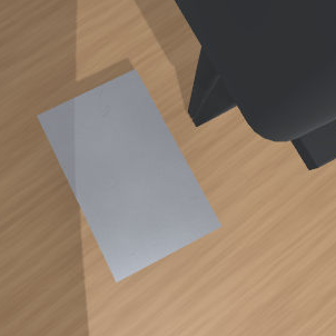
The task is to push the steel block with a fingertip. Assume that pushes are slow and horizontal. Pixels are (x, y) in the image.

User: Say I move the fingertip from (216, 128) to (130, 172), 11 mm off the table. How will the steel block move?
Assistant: It slides along with almost no turn.
